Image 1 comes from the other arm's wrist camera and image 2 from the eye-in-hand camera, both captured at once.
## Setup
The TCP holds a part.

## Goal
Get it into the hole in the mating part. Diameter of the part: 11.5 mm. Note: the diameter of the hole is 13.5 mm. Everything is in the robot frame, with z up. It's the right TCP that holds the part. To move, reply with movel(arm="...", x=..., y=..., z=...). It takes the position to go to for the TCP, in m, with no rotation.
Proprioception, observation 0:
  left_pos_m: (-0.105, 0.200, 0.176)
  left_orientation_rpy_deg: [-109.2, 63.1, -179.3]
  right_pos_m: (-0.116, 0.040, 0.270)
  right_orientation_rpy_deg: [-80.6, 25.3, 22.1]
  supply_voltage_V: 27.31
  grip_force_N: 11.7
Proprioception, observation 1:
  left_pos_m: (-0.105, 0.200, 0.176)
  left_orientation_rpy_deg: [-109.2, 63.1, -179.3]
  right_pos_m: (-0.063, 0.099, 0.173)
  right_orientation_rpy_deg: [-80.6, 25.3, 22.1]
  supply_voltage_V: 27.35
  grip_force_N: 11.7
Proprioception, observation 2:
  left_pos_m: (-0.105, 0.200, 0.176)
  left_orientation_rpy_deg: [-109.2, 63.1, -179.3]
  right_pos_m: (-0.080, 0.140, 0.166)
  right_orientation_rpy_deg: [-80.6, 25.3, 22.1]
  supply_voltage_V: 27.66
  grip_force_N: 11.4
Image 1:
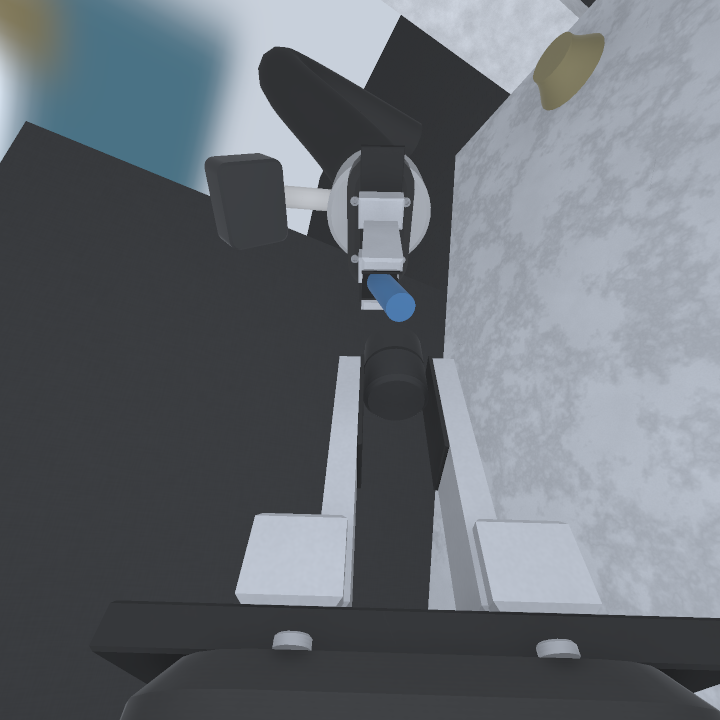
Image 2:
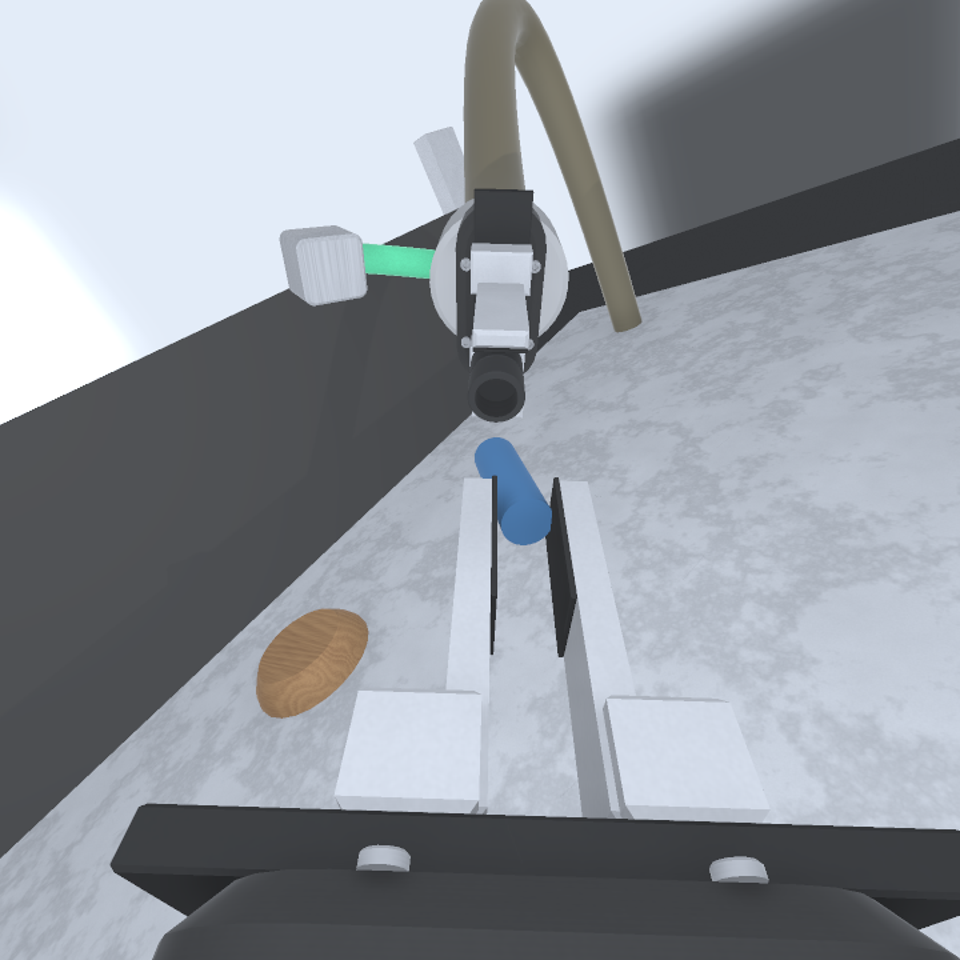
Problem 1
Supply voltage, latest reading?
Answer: 27.66 V

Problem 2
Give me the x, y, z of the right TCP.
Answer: (-0.080, 0.140, 0.166)
